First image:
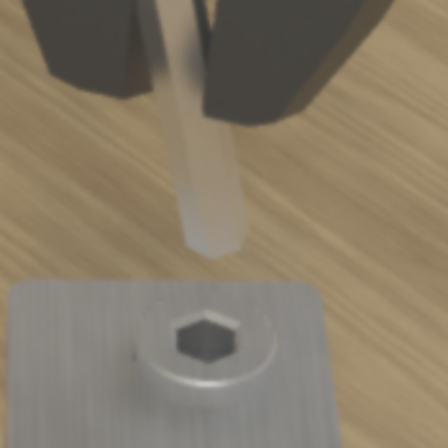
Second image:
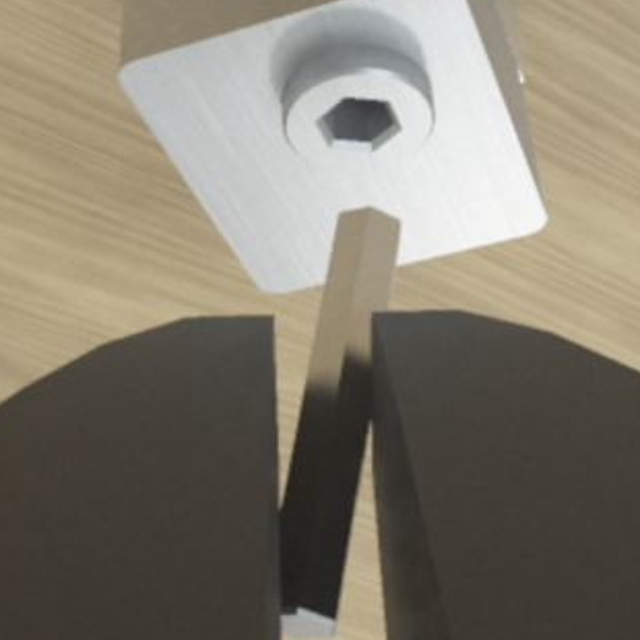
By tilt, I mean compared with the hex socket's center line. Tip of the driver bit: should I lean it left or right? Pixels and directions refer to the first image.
Left.

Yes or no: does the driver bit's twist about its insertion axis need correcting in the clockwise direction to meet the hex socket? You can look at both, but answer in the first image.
No

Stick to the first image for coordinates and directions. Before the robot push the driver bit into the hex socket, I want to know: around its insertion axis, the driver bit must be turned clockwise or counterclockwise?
Counterclockwise
